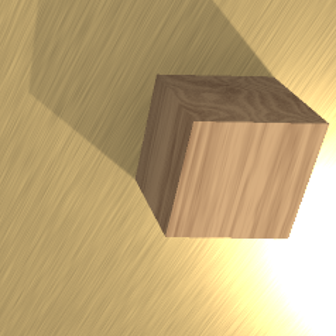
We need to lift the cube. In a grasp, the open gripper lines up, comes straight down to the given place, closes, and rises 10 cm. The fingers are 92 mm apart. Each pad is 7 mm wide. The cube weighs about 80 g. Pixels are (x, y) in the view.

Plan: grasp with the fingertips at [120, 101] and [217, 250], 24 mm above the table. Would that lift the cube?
No
